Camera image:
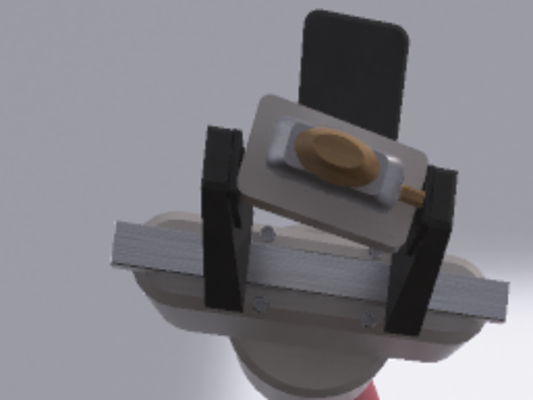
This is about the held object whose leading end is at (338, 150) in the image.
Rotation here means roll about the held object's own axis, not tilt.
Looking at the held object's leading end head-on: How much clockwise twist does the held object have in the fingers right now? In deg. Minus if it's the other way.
10

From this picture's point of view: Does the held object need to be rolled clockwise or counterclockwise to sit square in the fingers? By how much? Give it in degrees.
10° counterclockwise
